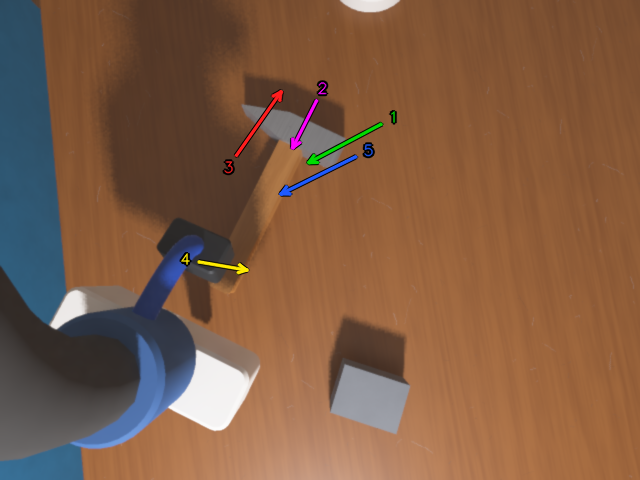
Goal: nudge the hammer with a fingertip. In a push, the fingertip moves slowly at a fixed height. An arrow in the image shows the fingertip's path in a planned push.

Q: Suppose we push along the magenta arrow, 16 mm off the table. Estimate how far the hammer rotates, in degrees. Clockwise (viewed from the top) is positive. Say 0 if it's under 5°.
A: 0
